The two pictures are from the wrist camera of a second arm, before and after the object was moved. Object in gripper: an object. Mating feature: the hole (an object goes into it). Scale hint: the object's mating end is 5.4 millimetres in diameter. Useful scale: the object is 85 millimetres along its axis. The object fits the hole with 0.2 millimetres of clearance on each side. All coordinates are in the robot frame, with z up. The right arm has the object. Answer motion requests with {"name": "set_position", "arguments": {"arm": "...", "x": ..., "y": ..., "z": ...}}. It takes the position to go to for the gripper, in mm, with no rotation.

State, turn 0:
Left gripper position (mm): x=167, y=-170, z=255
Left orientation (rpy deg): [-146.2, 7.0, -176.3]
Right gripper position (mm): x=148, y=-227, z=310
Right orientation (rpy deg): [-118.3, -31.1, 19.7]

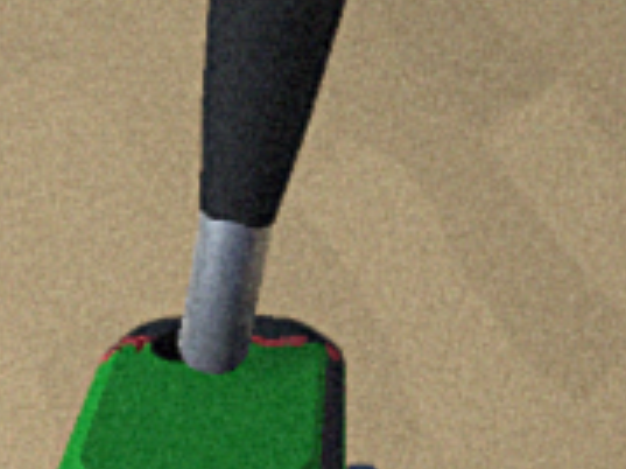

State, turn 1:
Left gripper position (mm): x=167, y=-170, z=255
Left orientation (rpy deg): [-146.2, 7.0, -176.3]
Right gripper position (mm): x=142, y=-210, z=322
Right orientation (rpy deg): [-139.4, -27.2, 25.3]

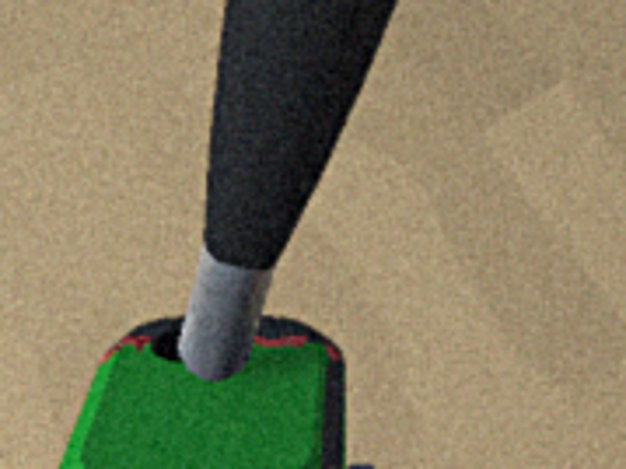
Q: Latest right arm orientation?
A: [-139.4, -27.2, 25.3]

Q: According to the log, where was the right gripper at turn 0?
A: x=148, y=-227, z=310

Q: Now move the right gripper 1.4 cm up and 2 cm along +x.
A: {"name": "set_position", "arguments": {"arm": "right", "x": 162, "y": -210, "z": 336}}
